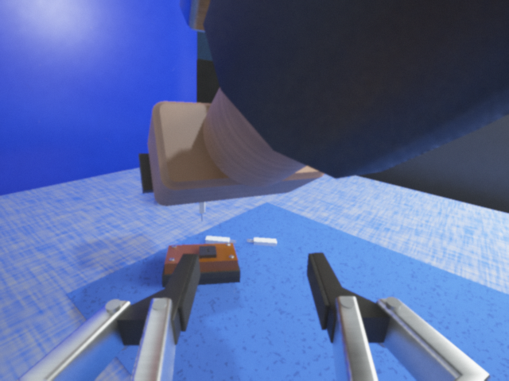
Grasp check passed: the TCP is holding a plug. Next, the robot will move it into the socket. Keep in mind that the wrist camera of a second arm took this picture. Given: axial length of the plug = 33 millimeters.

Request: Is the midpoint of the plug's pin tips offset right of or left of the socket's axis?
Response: left

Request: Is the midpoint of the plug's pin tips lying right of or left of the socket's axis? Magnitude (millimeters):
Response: 5.2 mm left

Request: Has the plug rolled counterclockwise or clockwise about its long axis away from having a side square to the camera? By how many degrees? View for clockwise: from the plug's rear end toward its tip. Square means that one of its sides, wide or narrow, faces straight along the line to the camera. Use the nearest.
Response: Unclear from this view: probably between 35 deg clockwise and 47 deg counterclockwise. A closer look or another angle would help.

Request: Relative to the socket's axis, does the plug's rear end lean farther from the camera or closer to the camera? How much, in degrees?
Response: Can't tell exactly from this view: somewhere between 26 deg closer and 3 deg farther. A closer look or another angle would help.

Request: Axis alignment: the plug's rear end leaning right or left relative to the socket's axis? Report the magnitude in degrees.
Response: 1 deg left

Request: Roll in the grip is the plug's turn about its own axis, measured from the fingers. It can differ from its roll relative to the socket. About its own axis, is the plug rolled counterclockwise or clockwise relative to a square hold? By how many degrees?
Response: Unclear from this view: somewhere between 51 deg clockwise and 32 deg counterclockwise. I'd look again from closer, or from another side.

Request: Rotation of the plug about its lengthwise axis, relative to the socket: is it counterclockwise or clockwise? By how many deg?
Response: Can't tell exactly from this view: somewhere between 27 deg clockwise and 56 deg counterclockwise. A closer look or another angle would help.
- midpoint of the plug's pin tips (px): (202, 220)
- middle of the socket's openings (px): (207, 250)
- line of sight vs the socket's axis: 64 deg
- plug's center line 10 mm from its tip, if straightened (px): (202, 209)
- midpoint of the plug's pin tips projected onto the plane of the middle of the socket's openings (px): (202, 250)
